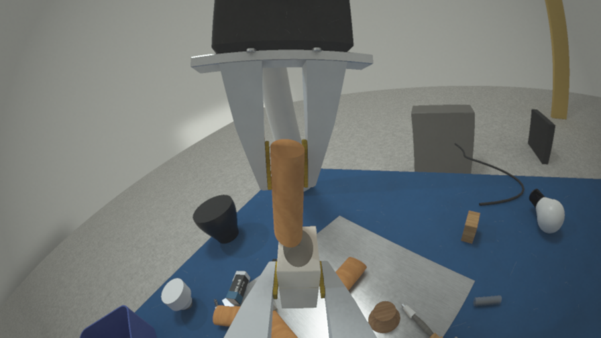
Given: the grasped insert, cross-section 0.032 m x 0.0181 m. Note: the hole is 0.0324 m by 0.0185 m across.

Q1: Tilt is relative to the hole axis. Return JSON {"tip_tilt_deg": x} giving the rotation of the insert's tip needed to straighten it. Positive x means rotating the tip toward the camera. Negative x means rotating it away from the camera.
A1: {"tip_tilt_deg": -3}
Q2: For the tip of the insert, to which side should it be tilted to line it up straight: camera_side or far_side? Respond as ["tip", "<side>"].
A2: ["tip", "far_side"]
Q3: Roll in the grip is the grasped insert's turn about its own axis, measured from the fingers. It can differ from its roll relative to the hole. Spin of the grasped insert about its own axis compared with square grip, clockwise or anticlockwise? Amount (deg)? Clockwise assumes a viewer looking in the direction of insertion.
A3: anticlockwise, 3°
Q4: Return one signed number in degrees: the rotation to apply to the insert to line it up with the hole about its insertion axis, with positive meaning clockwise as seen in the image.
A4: 10
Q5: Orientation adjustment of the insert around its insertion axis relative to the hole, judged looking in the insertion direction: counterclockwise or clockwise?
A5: clockwise
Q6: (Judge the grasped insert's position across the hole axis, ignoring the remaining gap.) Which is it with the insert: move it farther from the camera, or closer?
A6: Move it closer to the camera, 13 mm.
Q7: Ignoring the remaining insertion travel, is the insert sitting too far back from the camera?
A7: Yes.
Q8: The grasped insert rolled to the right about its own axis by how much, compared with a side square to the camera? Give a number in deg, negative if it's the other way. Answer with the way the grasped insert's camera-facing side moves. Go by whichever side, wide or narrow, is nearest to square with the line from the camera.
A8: 8
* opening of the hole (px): (298, 246)
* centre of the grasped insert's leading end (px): (288, 230)
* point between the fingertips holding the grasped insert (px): (287, 187)
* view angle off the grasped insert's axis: 50°
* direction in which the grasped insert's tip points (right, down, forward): [-0.02, 0.91, 0.41]
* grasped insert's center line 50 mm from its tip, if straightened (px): (284, 161)
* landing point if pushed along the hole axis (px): (288, 232)
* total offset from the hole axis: 15 mm
